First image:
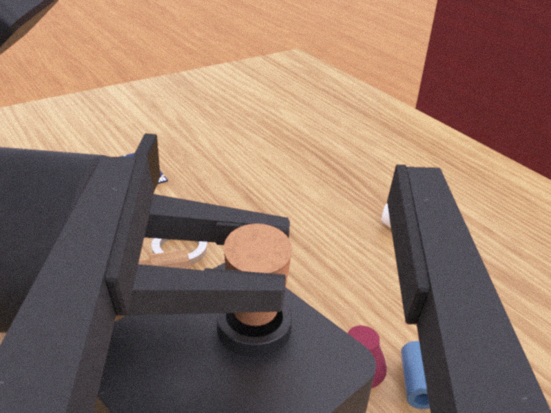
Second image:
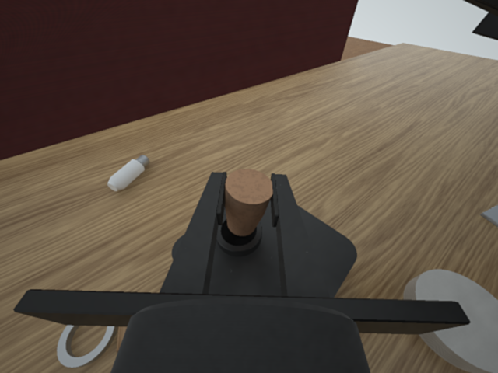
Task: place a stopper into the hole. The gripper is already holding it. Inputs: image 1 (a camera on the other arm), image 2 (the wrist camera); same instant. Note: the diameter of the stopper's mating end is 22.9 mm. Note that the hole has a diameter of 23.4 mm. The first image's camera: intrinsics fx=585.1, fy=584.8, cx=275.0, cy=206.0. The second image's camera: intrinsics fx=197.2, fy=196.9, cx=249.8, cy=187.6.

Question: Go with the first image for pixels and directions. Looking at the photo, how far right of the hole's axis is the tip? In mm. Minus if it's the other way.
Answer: 0
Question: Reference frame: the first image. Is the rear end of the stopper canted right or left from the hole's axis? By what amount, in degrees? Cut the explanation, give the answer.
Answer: 0 deg
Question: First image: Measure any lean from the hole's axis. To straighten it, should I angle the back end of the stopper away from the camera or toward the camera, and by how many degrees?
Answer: Away from the camera, 8 degrees
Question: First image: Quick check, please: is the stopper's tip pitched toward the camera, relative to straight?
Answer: No
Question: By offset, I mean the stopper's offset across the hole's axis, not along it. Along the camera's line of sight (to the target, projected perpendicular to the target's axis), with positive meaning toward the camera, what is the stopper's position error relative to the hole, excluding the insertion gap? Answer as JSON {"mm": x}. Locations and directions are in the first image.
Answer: {"mm": 2}
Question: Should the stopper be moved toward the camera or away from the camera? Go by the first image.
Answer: away from the camera
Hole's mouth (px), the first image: (254, 315)
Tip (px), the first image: (255, 306)
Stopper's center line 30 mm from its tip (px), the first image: (257, 256)
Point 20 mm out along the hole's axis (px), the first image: (256, 278)
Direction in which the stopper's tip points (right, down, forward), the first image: [-0.05, 0.73, 0.68]
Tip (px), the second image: (241, 223)
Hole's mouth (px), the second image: (238, 229)
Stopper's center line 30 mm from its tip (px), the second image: (248, 191)
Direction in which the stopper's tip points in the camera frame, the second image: [-0.15, 0.68, 0.72]
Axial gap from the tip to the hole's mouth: 7 mm
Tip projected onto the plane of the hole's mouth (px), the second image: (241, 228)
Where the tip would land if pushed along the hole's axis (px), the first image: (254, 319)
